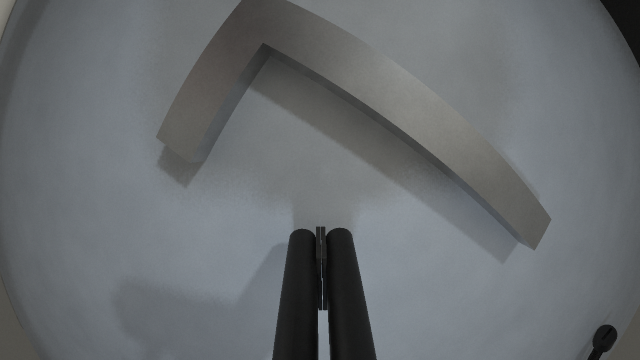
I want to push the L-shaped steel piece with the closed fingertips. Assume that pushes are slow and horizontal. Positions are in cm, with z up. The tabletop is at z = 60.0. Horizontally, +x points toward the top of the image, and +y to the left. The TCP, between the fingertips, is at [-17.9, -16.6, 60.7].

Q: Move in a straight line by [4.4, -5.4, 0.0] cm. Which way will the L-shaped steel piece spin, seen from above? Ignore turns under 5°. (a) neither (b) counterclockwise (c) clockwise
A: b

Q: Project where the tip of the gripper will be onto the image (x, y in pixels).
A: [475, 127]

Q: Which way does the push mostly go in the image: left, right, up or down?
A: right

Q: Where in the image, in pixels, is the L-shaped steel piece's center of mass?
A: [385, 117]

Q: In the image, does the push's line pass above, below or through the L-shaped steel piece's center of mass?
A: Below it
